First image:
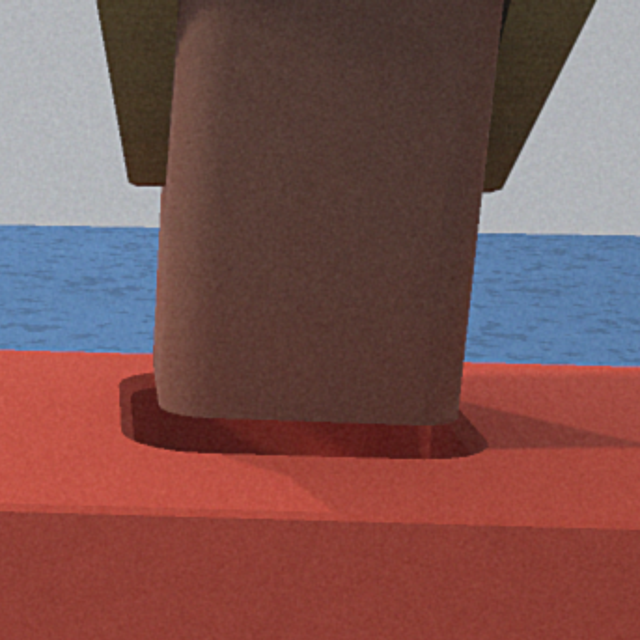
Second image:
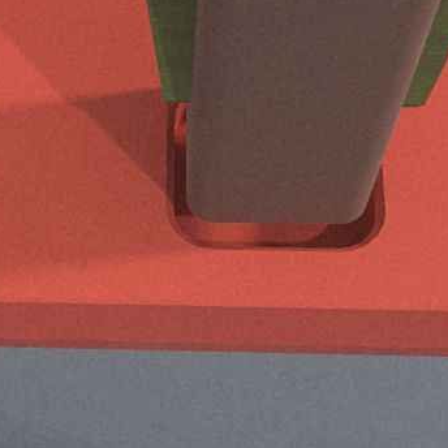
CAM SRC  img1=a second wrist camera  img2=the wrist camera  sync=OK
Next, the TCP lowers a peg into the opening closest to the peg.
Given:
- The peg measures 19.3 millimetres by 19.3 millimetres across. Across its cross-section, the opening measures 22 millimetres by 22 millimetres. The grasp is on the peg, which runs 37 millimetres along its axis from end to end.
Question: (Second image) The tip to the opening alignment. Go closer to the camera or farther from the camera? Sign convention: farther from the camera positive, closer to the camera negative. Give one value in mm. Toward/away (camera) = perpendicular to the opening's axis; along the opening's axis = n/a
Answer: -0.1
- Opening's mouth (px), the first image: [291, 410]
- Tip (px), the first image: [295, 387]
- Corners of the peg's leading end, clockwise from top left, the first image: [151, 353], [411, 362], [466, 426], [160, 416]
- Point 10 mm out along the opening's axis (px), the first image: [301, 266]
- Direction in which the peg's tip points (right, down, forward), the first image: [-0.03, 0.95, 0.31]
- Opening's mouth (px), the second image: [273, 155]
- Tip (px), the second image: [274, 146]
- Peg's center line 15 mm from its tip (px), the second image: [290, 61]
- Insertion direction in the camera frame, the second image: [0.02, 0.39, 0.92]
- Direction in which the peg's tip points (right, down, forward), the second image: [0.03, 0.39, 0.92]
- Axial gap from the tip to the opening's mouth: 1.7 mm
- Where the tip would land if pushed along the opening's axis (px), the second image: [272, 154]
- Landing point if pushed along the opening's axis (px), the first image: [294, 411]
